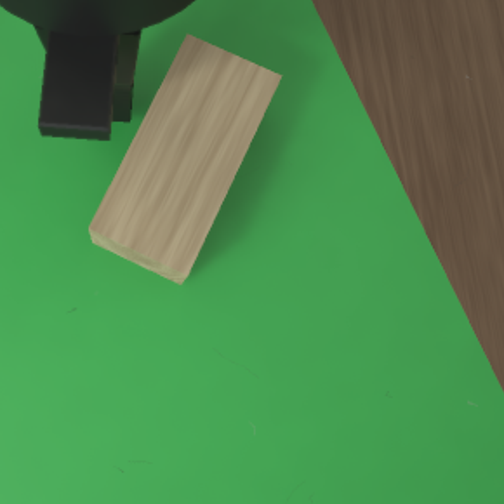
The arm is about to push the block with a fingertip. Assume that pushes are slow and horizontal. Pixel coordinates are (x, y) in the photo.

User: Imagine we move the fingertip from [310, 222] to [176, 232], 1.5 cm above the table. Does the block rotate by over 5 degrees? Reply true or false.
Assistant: true
